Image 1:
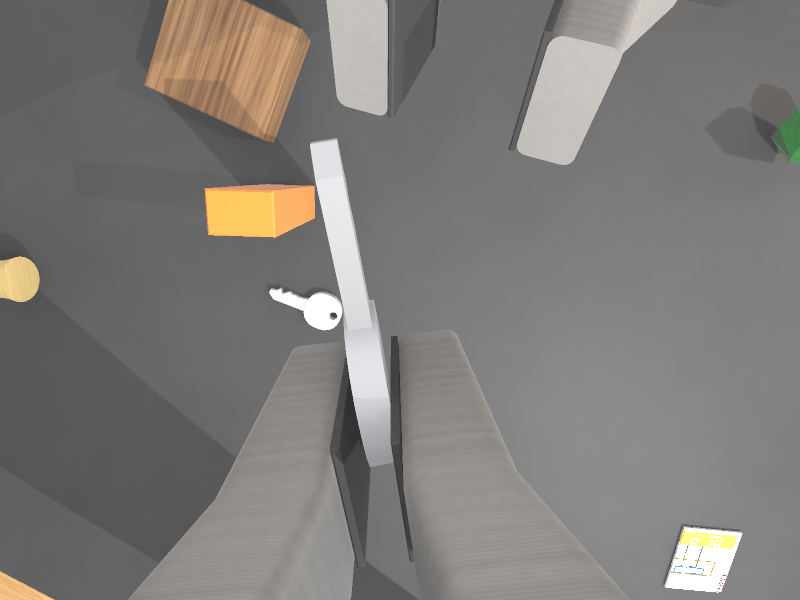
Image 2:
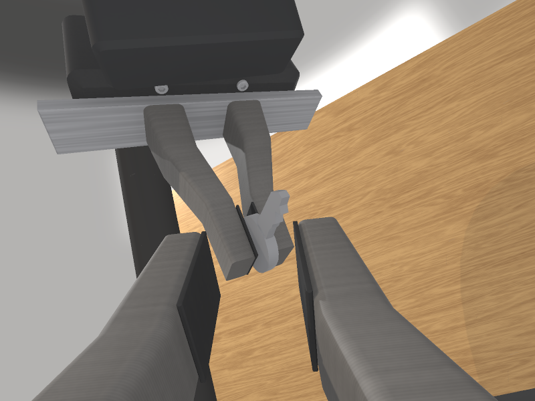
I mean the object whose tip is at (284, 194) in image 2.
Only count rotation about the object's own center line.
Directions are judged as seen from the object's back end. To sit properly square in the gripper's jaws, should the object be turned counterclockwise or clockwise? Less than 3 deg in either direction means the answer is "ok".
counterclockwise
